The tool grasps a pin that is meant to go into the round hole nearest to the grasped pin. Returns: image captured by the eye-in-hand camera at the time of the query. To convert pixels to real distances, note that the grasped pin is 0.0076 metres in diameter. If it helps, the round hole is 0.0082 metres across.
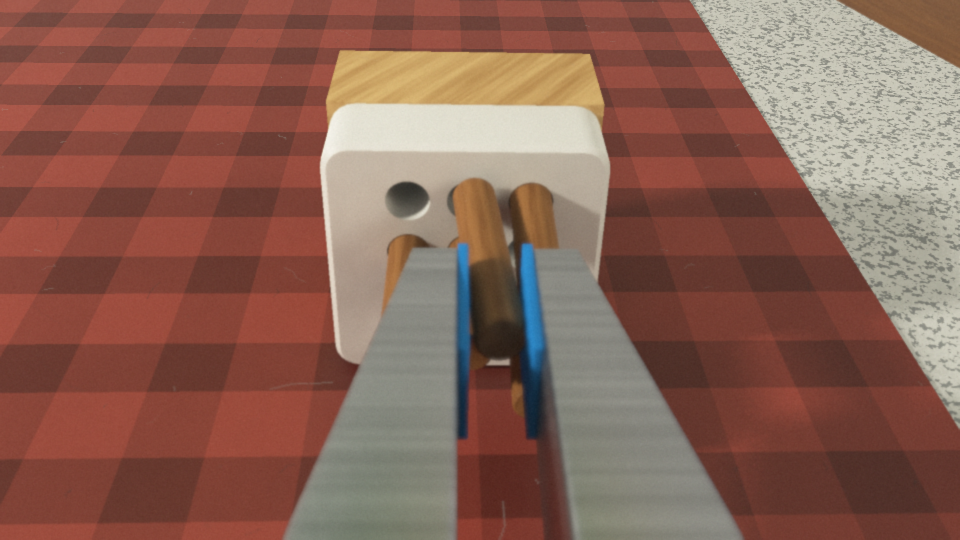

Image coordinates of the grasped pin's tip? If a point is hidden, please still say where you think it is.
(474, 195)
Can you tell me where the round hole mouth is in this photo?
(469, 201)
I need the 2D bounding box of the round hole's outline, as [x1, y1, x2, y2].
[446, 182, 491, 220]
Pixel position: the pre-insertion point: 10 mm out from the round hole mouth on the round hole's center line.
(469, 231)
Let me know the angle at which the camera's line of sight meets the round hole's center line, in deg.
31
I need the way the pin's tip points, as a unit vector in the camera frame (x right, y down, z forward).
[-0.09, -0.53, 0.84]
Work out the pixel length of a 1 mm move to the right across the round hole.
5.5
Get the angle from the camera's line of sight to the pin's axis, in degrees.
28
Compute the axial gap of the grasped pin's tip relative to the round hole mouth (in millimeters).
1.6
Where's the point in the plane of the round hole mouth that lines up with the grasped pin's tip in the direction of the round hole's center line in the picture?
(473, 191)
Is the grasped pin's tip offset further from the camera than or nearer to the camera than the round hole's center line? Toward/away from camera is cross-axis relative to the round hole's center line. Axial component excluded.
Nearer
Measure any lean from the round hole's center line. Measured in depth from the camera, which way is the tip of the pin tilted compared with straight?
Away from the camera
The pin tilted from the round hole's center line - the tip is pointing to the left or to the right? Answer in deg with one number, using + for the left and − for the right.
4
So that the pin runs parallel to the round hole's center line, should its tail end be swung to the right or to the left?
Left
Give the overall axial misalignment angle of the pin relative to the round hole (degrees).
5
